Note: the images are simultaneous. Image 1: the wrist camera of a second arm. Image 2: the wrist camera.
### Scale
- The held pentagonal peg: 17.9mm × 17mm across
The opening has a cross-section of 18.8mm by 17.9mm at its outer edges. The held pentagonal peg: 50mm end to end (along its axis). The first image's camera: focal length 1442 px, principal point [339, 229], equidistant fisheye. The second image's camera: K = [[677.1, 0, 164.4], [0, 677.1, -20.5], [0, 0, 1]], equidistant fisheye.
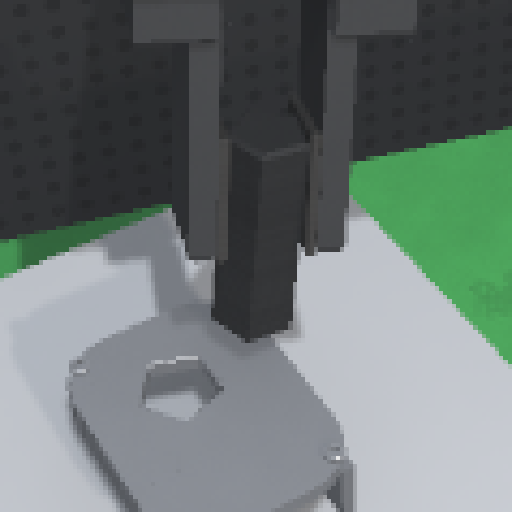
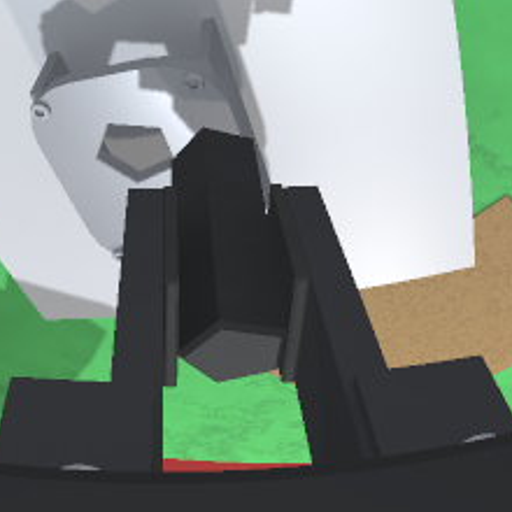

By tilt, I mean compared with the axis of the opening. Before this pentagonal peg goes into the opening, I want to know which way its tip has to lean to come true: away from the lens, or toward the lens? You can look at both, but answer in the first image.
Away from the lens
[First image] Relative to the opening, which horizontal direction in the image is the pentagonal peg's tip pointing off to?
Left
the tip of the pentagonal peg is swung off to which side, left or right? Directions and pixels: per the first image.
left
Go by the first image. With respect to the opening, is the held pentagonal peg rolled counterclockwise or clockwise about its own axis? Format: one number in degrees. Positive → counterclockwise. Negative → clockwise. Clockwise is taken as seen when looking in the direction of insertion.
-18
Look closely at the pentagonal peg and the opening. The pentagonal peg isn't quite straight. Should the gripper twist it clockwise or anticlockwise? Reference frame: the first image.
anticlockwise
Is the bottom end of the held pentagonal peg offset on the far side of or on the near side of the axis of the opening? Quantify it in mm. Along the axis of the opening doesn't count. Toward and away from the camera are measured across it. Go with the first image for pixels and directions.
far side, 10.1 mm
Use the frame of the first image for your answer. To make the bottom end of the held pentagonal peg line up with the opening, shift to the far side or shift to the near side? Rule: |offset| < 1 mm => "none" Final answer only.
near side
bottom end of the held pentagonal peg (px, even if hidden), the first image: [252, 318]
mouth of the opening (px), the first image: [179, 386]
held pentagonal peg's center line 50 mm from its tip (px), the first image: [268, 132]
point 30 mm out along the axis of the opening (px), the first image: [165, 291]
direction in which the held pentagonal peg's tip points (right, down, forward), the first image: [-0.10, 0.79, 0.61]
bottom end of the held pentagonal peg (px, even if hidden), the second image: [215, 157]
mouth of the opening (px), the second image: [135, 152]
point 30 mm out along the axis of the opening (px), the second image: [110, 251]
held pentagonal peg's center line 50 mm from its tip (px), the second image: [235, 354]
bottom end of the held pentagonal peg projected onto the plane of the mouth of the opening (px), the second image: [218, 131]
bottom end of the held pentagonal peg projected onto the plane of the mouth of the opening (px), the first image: [254, 344]
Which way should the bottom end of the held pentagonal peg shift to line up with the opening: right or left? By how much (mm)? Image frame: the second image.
left, 17.5 mm
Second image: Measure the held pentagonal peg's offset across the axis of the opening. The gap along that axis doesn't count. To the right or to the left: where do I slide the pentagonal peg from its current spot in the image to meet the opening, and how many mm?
To the left, 17.5 mm
